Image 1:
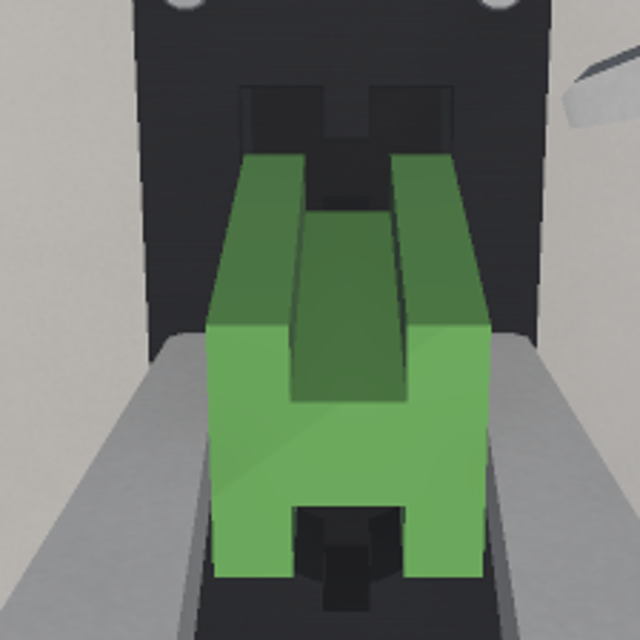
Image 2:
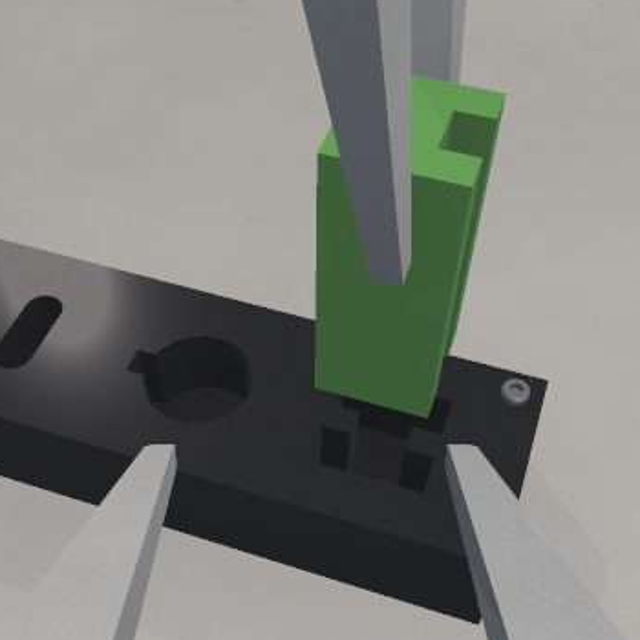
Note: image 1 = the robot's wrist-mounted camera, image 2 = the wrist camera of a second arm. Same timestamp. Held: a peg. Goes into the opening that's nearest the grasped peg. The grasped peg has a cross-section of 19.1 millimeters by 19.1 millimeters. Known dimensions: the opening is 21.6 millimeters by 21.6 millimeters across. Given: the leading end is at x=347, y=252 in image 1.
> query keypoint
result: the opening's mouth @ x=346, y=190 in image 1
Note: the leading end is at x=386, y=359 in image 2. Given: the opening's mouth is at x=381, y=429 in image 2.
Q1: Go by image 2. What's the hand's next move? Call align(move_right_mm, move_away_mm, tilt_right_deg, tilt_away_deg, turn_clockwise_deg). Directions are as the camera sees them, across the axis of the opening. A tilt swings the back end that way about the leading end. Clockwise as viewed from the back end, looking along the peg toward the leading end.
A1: align(0.5, 0.0, 0, 0, 0)

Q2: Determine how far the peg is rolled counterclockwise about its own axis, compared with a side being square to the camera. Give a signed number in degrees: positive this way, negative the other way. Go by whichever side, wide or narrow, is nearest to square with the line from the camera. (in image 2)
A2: -11
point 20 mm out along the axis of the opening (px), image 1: x=346, y=247
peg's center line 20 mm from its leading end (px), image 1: x=347, y=325
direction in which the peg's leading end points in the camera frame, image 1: [0.00, -0.37, 0.93]
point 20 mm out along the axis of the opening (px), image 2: x=389, y=359
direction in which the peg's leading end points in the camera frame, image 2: [0.00, 0.55, 0.83]
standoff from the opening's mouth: 20 mm
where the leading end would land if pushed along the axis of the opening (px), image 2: x=378, y=428
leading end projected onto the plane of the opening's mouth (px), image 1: x=347, y=194
